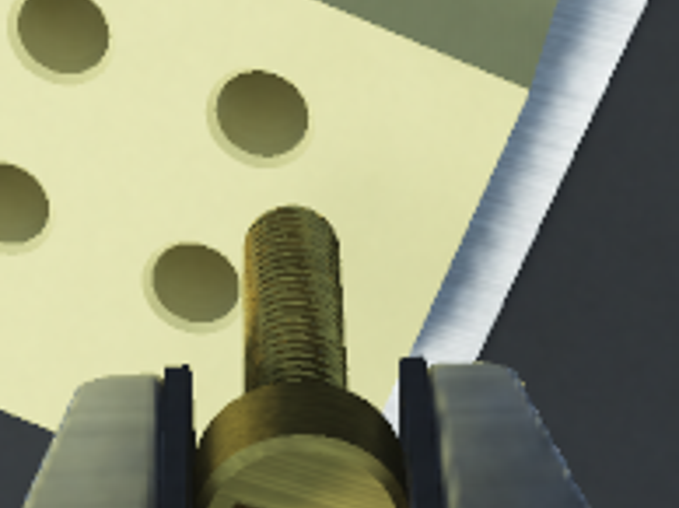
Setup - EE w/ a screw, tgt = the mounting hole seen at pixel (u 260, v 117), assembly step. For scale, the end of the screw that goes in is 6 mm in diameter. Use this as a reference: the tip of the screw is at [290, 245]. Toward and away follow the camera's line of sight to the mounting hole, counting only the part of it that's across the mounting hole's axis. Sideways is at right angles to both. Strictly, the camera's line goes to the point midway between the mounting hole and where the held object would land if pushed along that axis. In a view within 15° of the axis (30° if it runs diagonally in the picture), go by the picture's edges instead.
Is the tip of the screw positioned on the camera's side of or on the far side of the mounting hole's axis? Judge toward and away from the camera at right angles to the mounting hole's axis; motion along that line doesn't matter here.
Camera's side
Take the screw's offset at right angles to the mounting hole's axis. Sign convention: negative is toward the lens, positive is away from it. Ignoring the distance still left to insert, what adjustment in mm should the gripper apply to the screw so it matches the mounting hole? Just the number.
3
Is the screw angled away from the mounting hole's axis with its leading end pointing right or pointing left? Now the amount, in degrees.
Left, 12°
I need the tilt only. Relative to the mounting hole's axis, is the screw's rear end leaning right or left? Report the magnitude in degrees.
Right, 12°
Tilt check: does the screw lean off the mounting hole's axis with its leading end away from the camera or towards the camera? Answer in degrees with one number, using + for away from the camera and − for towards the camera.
5
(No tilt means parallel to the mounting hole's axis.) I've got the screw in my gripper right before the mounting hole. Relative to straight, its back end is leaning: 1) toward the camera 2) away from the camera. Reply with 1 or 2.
1
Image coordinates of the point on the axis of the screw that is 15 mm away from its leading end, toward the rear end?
[295, 373]
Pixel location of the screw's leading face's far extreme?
[273, 284]
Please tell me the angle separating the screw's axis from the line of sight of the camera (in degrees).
29°
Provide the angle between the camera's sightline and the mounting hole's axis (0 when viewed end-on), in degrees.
29°
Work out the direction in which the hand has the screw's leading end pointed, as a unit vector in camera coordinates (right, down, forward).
[-0.02, -0.55, 0.83]
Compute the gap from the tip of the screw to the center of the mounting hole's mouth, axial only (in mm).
19 mm
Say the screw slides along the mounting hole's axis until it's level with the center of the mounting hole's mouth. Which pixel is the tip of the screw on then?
[349, 108]
